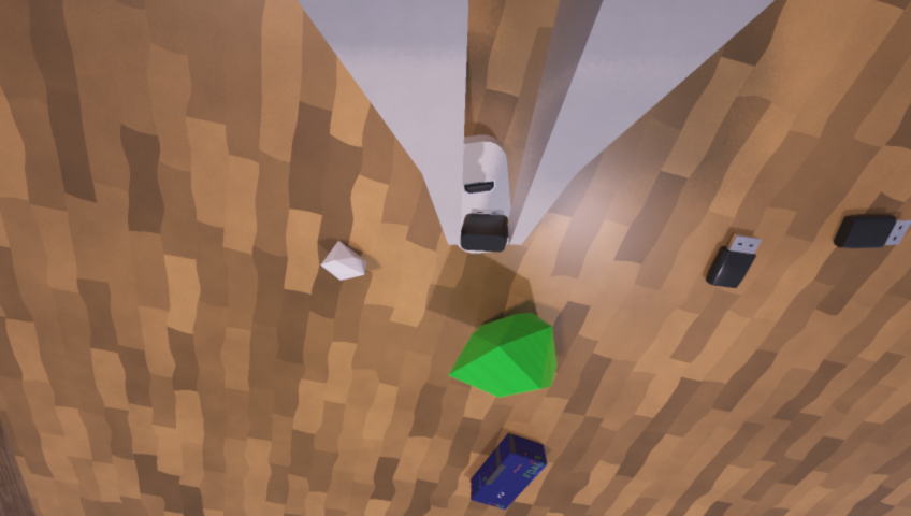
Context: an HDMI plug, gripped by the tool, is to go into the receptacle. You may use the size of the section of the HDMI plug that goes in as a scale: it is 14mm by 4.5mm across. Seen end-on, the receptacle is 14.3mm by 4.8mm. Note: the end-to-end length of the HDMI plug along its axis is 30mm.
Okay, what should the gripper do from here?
Tilt the HDMI plug's tail end 7 deg right and 3 deg away from the camera, pivoting on its leading end. Twist it 8 deg counterclockwise, as seen from its tail end. Shift the HDMI plug 1.9 mm left and 5.3 mm toward the camera. Then slide it straight in.
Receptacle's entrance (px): (479, 187)
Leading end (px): (487, 213)
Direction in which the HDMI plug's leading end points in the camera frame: [0.13, -0.46, 0.88]
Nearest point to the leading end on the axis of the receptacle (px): (481, 203)
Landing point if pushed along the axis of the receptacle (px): (484, 197)
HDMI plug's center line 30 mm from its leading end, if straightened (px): (492, 245)
